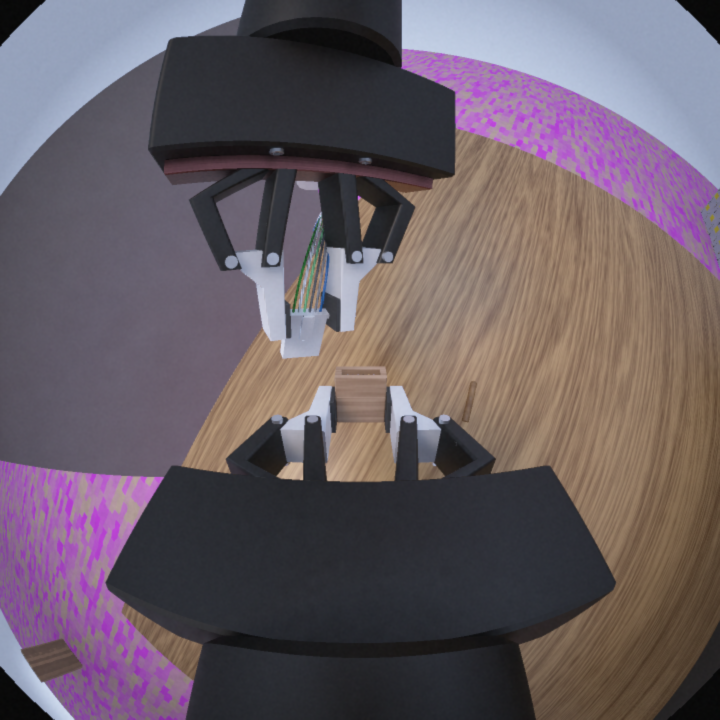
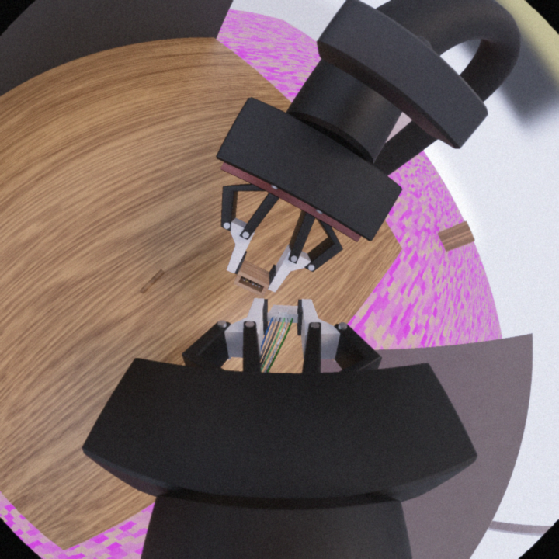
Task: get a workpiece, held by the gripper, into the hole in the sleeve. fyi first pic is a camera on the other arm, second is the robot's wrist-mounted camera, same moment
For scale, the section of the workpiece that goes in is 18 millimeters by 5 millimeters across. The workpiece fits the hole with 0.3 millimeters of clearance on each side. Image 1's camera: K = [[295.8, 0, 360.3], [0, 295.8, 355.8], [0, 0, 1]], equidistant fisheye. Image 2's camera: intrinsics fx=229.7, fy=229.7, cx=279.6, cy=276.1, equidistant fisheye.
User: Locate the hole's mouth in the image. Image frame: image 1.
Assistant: (360, 372)
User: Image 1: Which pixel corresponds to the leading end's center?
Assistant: (299, 354)
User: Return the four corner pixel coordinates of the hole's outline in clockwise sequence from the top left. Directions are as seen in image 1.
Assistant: (341, 369), (379, 369), (380, 375), (340, 375)
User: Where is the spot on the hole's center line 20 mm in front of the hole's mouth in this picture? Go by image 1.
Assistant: (360, 333)
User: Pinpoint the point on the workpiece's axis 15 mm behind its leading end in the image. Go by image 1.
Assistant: (304, 328)
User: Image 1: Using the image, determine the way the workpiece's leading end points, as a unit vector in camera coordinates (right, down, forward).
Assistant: [-0.25, 0.78, 0.58]
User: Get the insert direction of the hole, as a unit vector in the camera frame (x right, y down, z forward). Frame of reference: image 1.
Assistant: [0.00, 0.89, 0.45]
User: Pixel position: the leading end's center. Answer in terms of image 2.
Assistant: (285, 308)
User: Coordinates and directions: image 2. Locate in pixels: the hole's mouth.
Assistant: (251, 284)
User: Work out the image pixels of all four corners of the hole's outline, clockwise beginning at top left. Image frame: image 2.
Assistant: (241, 275), (264, 286), (261, 292), (238, 282)
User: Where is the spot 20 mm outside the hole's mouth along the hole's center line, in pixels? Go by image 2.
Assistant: (249, 296)
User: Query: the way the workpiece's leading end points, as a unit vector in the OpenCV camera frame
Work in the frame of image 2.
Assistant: [0.10, -0.12, 0.99]
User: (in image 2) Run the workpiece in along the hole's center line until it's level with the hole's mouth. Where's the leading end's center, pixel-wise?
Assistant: (284, 303)
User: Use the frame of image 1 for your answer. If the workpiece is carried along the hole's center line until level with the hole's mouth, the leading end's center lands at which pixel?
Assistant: (301, 369)
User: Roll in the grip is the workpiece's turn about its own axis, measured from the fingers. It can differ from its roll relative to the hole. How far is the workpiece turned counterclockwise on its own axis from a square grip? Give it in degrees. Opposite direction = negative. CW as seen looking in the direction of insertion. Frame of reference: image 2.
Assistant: -1
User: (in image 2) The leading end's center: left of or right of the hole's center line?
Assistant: Right
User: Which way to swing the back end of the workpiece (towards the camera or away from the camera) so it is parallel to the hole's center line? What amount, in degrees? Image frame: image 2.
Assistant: 15° away
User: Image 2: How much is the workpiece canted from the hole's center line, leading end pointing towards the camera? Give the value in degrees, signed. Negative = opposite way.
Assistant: -15
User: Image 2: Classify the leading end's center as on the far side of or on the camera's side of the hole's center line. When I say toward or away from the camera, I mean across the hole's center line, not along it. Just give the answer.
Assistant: Far side
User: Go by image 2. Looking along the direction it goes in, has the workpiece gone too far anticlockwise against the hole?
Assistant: Yes
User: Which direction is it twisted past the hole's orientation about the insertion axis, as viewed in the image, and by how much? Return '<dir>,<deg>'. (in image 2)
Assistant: counterclockwise,27
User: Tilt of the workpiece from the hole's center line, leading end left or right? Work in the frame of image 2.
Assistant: Right
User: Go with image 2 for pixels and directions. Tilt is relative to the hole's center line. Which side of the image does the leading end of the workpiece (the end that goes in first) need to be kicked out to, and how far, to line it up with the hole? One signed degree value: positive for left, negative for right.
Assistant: 9°
